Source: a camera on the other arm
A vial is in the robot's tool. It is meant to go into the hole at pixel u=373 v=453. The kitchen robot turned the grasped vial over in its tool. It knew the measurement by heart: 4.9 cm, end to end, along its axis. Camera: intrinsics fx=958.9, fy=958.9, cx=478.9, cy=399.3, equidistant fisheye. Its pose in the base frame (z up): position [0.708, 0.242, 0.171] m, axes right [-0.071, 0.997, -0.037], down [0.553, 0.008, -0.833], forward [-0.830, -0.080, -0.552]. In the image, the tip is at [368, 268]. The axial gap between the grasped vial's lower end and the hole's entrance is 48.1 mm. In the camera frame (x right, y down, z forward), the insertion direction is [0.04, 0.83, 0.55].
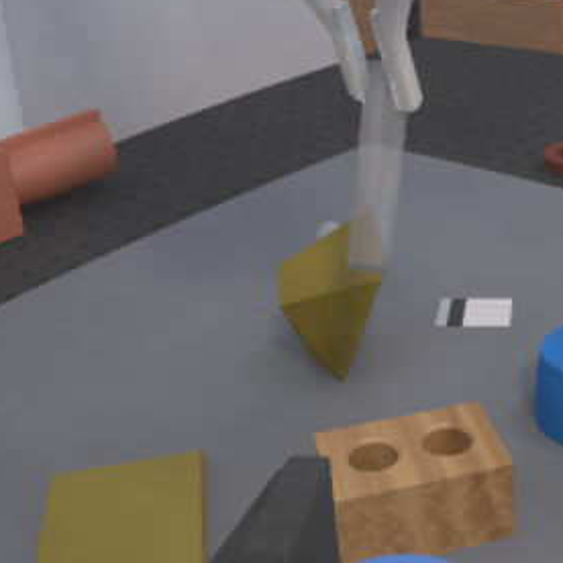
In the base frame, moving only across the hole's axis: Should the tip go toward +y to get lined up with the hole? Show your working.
Move to the right ≈ -4.1 mm, along [-0.22, 0.97, 0.00]
Move further from the camera ≈ -9.2 mm, along [-0.97, -0.22, 0.00]
y: -4.1 × 0.97 + -9.2 × -0.22 = -2.0 mm
Answer: no

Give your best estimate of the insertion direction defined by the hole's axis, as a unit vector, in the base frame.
[0.00, 0.00, -1.00]

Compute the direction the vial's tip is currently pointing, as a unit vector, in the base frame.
[0.25, -0.14, -0.96]

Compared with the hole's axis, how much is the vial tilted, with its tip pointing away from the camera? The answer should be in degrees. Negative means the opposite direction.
-12

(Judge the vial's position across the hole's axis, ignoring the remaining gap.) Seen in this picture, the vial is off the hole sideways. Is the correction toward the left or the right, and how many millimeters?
Toward the left, 4.1 mm

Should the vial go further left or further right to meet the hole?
left

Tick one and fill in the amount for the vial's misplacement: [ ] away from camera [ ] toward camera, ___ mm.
Away from camera, 9.2 mm

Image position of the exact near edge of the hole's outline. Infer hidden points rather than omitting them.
[374, 468]

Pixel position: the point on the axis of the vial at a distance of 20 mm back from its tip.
[376, 186]

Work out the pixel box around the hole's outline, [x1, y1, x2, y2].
[348, 438, 397, 468]

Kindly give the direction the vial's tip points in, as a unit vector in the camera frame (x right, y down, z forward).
[-0.12, 0.93, 0.34]

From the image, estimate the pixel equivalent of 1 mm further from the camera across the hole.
2.3

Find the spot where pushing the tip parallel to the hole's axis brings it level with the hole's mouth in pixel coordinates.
[386, 431]

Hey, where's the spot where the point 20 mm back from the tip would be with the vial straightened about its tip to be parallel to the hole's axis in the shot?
[360, 190]
